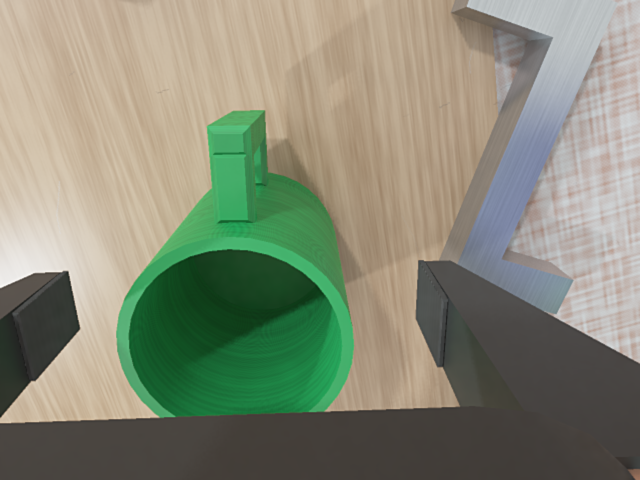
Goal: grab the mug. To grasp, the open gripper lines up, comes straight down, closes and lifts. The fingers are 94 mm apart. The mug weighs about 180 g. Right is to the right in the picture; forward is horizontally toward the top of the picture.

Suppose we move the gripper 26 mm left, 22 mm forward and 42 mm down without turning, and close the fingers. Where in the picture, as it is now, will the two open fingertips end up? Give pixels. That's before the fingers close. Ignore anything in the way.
(42, 187) and (318, 180)

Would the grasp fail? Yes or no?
No

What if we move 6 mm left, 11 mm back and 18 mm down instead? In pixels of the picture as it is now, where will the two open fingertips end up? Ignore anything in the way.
(85, 307) and (382, 298)

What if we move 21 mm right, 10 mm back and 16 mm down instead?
(172, 304) and (470, 295)

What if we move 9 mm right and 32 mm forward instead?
(88, 184) and (457, 174)

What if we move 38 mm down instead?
(123, 251) and (393, 243)

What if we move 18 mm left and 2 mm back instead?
(11, 306) and (353, 296)

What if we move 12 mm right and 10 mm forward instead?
(115, 267) and (463, 257)
